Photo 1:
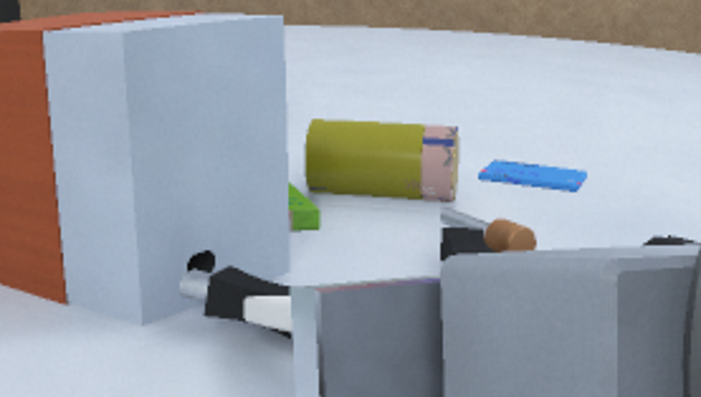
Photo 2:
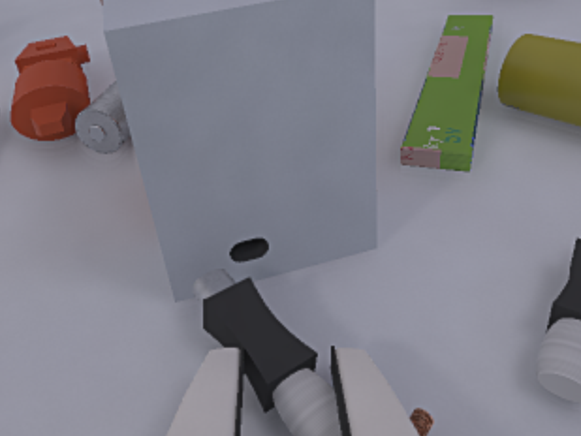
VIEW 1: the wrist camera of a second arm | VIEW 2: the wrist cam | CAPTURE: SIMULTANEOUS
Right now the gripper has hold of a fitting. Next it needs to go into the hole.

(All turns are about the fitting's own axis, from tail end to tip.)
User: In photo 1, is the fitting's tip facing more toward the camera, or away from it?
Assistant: Away
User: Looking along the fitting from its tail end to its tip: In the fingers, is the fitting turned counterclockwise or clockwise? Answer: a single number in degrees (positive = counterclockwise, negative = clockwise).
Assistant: -3.4
